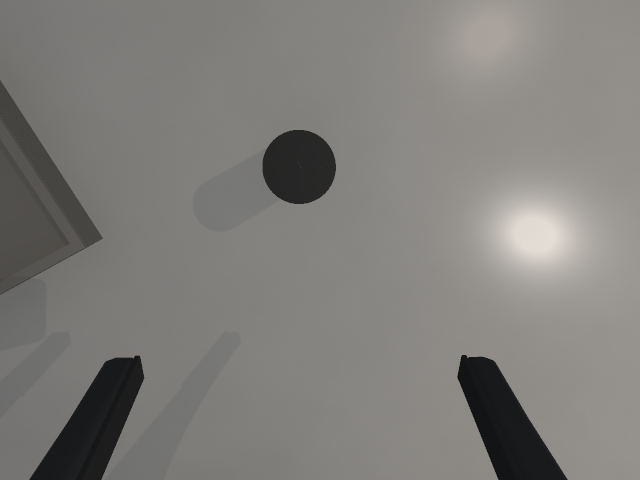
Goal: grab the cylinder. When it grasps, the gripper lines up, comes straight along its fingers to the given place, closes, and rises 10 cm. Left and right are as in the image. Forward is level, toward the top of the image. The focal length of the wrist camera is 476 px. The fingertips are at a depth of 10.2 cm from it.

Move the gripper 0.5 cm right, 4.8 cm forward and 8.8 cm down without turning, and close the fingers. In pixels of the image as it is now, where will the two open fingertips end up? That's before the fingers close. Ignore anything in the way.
(223, 136) and (405, 138)

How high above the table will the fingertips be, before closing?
5.9 cm

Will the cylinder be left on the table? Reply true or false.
false
